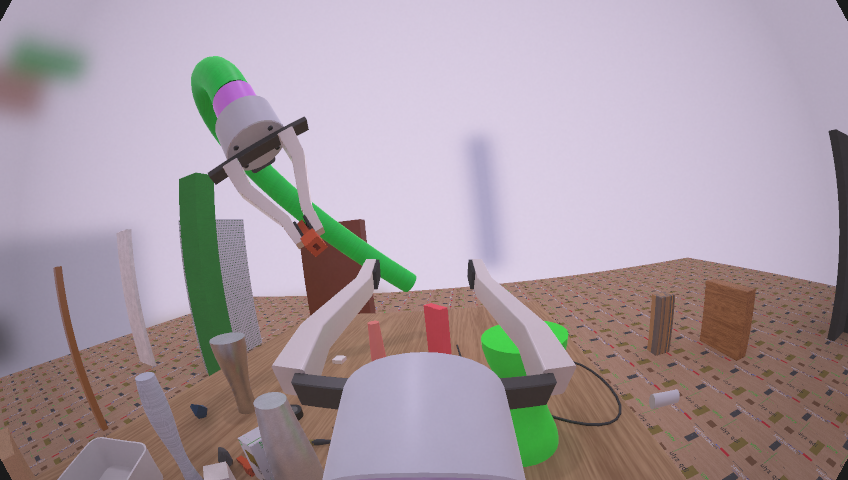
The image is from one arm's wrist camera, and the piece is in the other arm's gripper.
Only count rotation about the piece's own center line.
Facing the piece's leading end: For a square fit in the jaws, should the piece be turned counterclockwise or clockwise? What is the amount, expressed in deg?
clockwise, 10°

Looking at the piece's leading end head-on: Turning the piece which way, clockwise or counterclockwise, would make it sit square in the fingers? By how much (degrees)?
clockwise, 10°

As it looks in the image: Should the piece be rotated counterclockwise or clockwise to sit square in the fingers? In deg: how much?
clockwise, 10°
